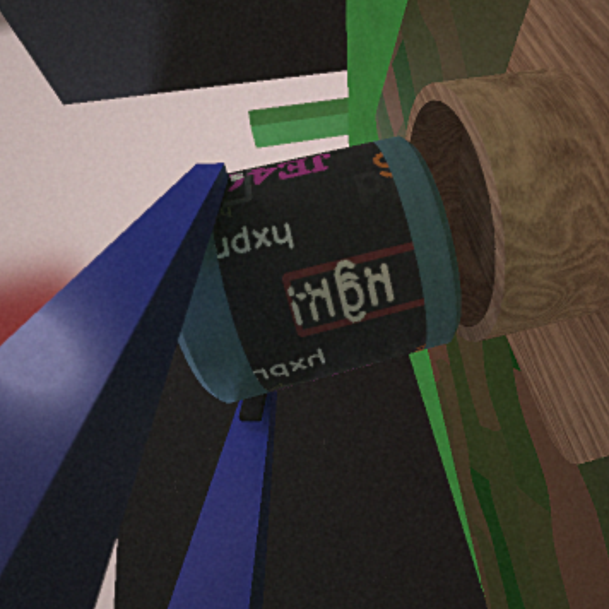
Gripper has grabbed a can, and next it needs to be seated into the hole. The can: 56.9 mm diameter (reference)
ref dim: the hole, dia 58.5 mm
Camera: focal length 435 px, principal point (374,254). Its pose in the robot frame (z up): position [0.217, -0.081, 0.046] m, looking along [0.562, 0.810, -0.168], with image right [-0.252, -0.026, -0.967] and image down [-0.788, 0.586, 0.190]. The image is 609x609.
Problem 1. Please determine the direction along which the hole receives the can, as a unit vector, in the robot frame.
[0.00, 0.00, -1.00]
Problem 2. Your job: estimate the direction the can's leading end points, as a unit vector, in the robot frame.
[0.00, -0.08, -1.00]
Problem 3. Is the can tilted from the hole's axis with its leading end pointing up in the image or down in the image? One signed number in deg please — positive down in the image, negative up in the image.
-3
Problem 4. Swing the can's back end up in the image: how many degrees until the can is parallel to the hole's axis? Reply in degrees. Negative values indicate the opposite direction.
3
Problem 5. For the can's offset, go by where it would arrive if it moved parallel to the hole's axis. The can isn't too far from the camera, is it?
Yes, it is.
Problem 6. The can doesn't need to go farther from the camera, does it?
No, it doesn't.
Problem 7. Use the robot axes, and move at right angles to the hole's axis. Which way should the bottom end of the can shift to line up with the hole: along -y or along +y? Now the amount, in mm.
-y, 7.6 mm
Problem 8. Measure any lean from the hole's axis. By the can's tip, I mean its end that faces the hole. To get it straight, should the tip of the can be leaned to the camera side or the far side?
Lean it 3° to the far side.
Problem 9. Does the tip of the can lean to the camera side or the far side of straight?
It leans to the camera side, by 3°.
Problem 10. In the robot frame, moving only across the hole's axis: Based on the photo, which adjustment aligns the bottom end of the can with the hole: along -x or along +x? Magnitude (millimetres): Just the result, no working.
+x, 0.6 mm
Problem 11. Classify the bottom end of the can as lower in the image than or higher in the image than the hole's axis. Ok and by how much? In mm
Lower, 5.0 mm
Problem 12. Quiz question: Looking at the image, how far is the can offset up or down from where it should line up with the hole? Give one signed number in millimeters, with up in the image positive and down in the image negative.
-5.0 mm
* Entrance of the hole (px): (442,217)
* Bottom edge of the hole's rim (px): (462,325)
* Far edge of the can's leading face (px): (406,240)
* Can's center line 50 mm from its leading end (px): (242,284)
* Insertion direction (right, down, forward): [0.97, -0.19, 0.17]
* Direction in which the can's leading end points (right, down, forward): [0.97, -0.24, 0.11]
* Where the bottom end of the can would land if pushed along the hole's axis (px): (439,236)
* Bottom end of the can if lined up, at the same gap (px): (426,219)
